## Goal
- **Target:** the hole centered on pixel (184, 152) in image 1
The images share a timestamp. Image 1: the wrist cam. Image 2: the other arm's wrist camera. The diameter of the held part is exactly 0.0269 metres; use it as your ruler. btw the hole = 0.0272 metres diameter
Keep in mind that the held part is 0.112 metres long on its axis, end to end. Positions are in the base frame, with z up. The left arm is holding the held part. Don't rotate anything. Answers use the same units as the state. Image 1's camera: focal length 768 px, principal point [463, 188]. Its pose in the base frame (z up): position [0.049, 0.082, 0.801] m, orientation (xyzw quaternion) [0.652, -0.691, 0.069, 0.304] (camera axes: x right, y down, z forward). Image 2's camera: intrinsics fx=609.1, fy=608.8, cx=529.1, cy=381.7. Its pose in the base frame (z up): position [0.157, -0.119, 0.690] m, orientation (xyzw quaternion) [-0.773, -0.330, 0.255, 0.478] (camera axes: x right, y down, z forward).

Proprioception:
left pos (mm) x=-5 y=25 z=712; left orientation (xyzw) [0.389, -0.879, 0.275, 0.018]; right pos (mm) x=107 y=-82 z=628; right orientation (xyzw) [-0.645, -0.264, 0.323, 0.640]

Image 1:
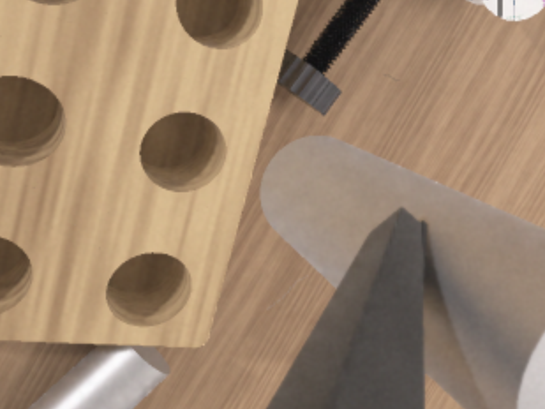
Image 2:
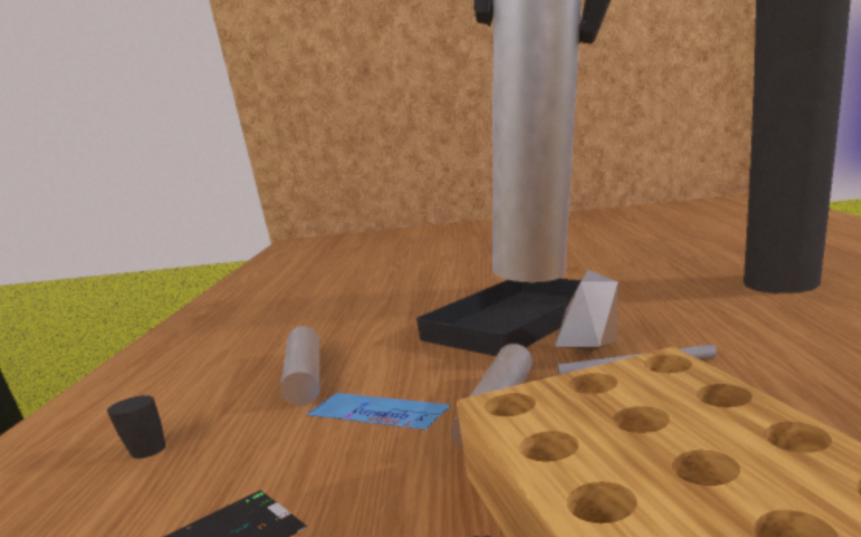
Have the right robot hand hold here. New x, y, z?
x=107 y=-82 z=628
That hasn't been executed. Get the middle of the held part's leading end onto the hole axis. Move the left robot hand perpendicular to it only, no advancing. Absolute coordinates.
x=-17 y=39 z=712
